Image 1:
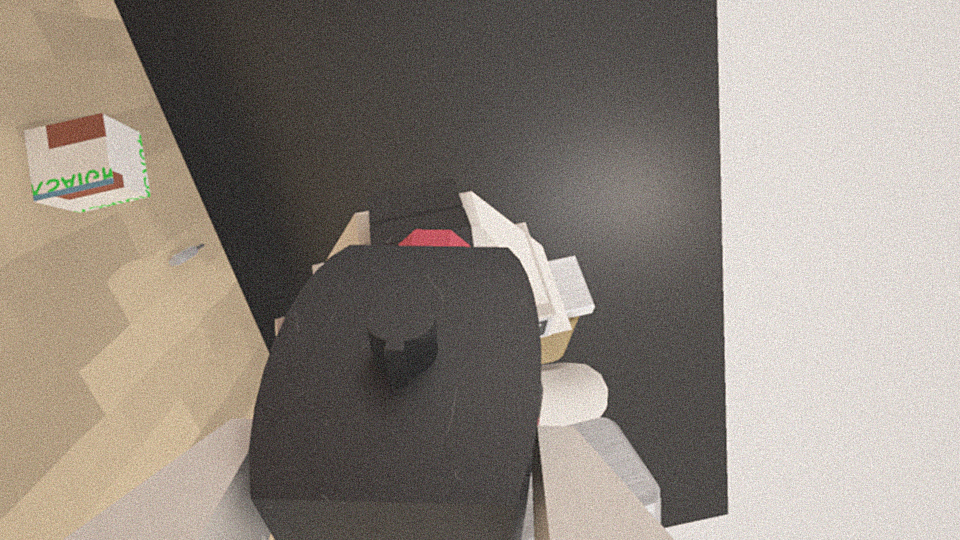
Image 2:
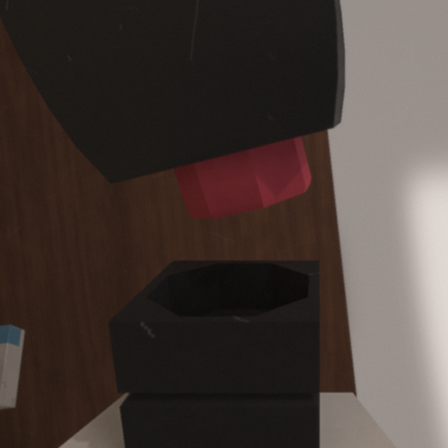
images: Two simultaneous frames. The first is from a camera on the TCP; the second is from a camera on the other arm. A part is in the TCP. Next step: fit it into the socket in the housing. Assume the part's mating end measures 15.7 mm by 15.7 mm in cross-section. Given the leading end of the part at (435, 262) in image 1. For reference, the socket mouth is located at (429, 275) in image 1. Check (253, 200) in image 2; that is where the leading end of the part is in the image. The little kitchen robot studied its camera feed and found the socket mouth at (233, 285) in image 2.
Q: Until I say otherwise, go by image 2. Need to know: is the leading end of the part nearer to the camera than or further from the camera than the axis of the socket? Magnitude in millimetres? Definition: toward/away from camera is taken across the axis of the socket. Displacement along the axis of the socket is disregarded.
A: Further, 8.9 mm

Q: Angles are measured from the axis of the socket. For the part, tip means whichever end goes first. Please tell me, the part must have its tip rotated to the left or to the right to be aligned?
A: To the left.

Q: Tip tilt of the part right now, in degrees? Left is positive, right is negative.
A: -14°
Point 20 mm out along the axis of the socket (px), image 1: (444, 341)
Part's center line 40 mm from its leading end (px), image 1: (405, 459)
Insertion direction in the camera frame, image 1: [-0.21, -0.58, 0.79]
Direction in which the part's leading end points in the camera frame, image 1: [0.03, -0.62, 0.78]
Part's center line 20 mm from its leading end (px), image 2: (207, 42)
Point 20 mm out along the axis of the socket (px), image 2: (223, 109)
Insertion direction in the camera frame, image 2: [0.00, 0.96, 0.26]
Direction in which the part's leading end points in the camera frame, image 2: [0.24, 0.93, 0.27]
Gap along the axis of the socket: 8.6 mm
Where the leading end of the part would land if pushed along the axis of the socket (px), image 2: (255, 262)
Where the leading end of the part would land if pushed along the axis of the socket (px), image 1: (429, 238)
